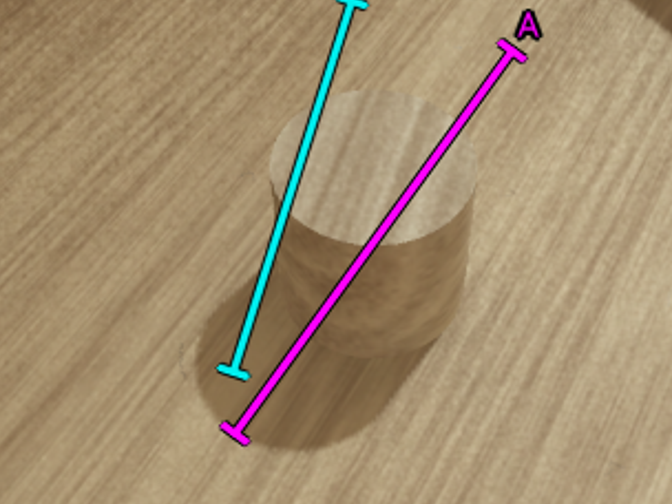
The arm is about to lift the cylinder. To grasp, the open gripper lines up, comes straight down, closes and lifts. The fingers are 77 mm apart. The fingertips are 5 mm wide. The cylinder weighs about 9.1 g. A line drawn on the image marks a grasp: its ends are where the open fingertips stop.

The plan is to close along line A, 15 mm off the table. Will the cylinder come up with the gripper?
Yes
